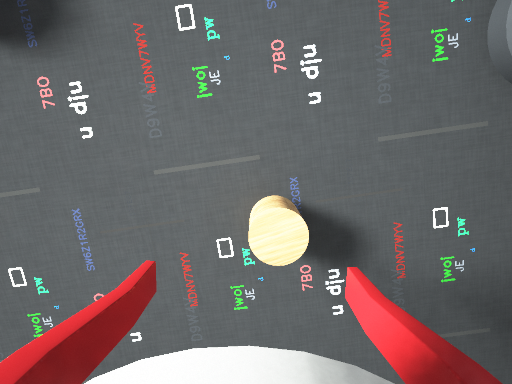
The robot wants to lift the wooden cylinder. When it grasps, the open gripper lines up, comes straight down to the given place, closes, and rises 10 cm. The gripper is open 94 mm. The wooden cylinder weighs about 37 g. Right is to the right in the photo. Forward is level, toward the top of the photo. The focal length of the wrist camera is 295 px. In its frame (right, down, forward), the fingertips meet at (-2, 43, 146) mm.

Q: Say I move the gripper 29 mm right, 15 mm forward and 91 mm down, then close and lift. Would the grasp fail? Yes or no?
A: No
